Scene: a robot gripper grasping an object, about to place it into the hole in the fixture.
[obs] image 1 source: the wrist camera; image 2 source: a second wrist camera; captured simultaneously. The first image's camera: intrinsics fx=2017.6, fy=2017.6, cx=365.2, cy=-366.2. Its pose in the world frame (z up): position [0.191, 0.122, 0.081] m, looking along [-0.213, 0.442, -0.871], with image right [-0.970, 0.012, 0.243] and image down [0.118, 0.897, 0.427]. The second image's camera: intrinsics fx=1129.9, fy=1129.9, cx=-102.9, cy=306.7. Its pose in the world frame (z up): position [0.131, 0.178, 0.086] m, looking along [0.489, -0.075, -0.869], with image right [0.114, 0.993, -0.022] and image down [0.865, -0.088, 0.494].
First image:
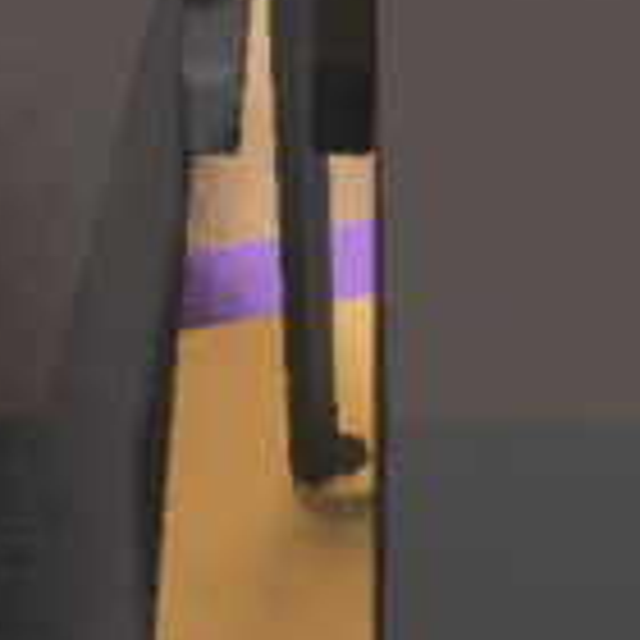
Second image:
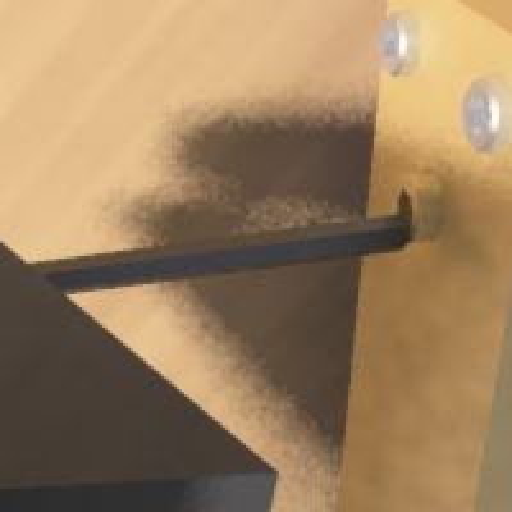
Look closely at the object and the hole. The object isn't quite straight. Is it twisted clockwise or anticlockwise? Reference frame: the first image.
clockwise
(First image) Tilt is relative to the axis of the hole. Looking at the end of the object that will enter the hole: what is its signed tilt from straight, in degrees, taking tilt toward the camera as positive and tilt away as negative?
-3.5°
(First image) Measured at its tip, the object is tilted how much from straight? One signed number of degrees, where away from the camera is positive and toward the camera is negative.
+3.5°
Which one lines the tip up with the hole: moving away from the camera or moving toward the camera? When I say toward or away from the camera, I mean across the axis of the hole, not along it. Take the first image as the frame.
Away
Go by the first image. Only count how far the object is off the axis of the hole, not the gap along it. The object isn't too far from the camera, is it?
No, it isn't.
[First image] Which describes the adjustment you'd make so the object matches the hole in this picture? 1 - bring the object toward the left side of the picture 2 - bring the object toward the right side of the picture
2
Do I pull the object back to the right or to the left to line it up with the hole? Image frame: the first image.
right
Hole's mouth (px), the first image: [343, 453]
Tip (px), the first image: [314, 467]
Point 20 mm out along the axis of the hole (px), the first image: [336, 176]
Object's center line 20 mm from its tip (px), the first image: [304, 204]
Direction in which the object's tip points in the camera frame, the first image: [0.01, 0.87, 0.50]
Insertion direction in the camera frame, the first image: [0.01, 0.90, 0.44]
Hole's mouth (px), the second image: [404, 208]
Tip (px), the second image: [402, 232]
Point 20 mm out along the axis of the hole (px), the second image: [155, 231]
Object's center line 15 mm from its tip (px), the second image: [217, 256]
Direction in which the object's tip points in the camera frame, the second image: [0.99, -0.13, -0.03]
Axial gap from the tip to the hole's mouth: 0.0002 m
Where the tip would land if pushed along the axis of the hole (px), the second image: [405, 231]
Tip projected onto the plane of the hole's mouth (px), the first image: [314, 470]
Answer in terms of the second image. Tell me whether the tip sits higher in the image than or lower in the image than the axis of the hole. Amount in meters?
Lower, 0.0019 m
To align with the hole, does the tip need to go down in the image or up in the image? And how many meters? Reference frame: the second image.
Up, 0.0019 m
